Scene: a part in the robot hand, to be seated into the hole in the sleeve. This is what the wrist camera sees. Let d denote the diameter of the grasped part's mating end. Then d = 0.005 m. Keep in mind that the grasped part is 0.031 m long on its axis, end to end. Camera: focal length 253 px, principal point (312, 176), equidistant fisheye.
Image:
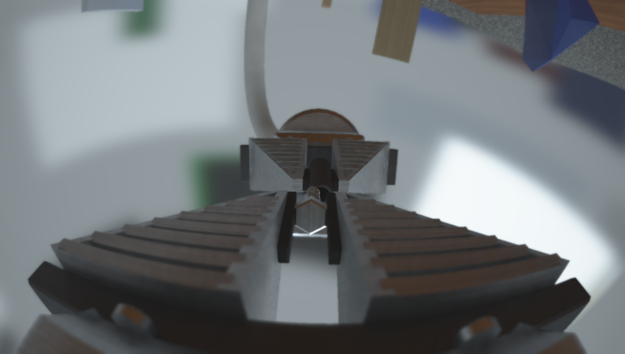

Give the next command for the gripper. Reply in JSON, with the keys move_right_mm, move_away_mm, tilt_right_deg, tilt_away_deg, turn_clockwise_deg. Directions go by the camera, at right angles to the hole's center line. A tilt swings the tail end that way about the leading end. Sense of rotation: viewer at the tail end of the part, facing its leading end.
{"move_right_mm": 2.8, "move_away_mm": 1.5, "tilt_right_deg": 0, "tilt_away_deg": 22, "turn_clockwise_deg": 0}

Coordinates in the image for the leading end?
(312, 192)

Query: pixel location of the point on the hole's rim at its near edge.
(320, 187)

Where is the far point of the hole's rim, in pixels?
(320, 202)

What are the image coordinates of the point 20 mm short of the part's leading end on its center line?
(311, 206)

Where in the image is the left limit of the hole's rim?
(311, 194)

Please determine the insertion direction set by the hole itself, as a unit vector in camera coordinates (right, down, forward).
[0.02, -0.48, 0.87]

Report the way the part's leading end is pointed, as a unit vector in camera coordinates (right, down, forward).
[0.02, -0.13, 0.99]

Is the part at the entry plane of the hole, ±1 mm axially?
Yes

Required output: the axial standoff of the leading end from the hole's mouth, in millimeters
1

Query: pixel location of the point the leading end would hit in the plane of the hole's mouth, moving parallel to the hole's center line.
(312, 191)

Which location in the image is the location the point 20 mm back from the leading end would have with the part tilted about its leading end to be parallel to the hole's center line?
(311, 229)

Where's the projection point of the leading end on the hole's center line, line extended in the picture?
(320, 196)
